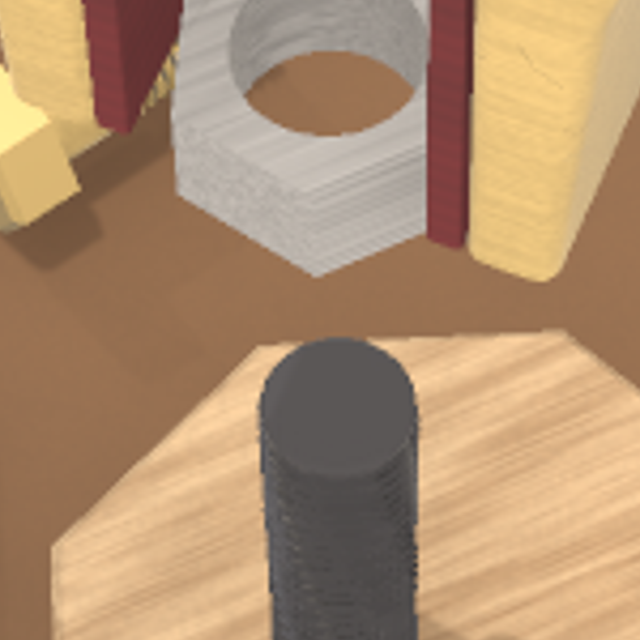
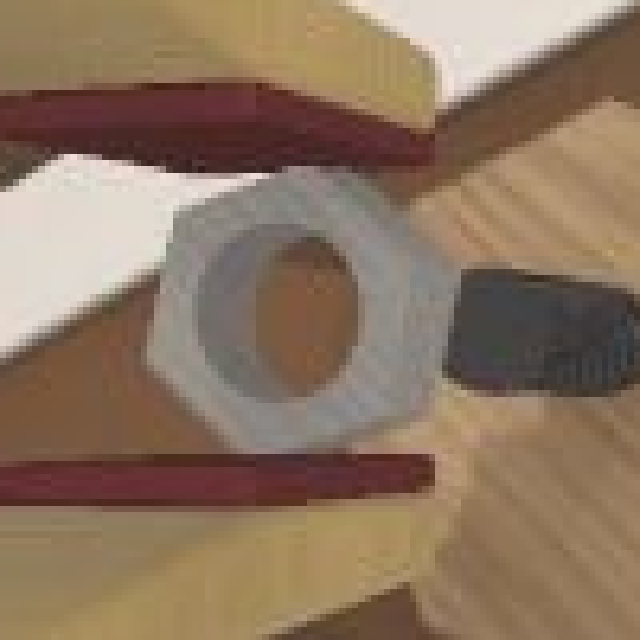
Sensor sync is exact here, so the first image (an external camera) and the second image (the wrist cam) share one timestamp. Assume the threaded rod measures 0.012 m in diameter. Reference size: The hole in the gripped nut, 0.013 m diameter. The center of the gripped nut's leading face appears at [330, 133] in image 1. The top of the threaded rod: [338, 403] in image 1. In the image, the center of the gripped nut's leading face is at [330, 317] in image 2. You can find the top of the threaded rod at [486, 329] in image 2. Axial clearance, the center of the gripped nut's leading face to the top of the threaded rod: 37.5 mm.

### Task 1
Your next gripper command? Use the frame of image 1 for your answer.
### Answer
It's lined up and straight, so push it straight on.

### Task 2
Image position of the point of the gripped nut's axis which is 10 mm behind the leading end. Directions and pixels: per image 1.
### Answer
[328, 51]

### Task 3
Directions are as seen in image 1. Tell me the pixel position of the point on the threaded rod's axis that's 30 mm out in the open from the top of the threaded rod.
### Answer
[332, 192]

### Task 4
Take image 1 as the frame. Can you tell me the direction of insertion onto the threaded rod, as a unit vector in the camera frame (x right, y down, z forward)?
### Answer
[0.02, 0.41, 0.91]

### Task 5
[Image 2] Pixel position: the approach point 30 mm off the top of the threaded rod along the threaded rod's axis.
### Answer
[366, 319]

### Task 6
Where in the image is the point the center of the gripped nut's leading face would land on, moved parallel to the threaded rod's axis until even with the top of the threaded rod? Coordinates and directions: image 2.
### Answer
[486, 330]

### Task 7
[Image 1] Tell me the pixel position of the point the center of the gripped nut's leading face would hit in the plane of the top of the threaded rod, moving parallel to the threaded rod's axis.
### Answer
[338, 403]

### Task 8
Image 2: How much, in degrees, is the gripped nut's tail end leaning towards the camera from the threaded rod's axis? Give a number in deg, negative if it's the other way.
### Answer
0.0

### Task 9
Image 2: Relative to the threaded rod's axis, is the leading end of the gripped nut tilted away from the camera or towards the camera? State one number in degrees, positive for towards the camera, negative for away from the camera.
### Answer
0.0

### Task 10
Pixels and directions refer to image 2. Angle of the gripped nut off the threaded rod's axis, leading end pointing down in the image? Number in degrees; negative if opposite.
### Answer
0.0
